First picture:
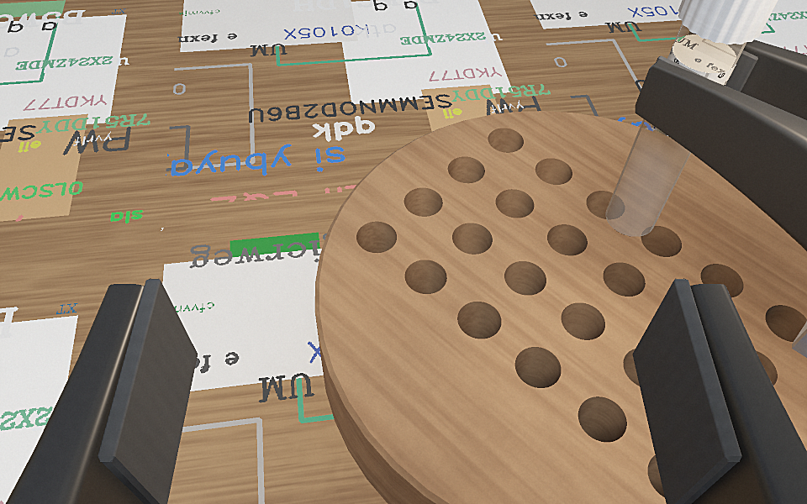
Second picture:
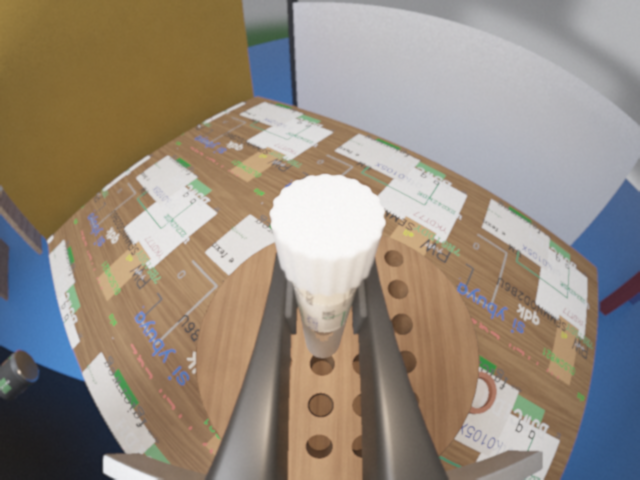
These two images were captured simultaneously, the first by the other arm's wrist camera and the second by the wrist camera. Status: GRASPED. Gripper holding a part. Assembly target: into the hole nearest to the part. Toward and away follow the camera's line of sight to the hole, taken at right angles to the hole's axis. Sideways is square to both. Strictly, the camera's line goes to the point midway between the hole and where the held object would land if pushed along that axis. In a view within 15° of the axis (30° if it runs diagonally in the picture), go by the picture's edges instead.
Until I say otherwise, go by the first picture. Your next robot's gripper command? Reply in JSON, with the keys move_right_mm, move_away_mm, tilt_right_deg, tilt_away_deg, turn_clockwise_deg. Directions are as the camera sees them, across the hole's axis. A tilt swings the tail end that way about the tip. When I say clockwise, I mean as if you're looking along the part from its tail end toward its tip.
{"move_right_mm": 0.0, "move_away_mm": 0.2, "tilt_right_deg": 0, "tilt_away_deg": 0, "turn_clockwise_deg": 0}
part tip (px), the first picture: (629, 219)
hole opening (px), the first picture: (583, 321)
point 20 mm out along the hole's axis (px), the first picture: (595, 293)
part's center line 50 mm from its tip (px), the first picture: (682, 102)
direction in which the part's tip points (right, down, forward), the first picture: [-0.03, 0.61, 0.79]
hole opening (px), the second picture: (322, 363)
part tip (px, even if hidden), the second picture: (322, 341)
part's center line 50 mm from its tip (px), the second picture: (324, 301)
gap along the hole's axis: 64.2 mm
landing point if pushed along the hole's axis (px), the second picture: (321, 363)
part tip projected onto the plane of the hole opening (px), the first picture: (583, 321)
